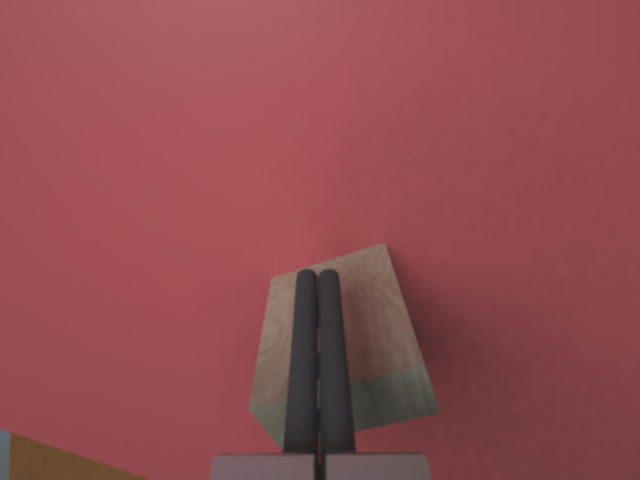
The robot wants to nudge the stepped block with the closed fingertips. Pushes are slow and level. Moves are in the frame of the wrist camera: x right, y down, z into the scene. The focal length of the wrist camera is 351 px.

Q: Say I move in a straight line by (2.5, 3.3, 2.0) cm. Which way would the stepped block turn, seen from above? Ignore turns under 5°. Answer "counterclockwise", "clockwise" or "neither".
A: clockwise
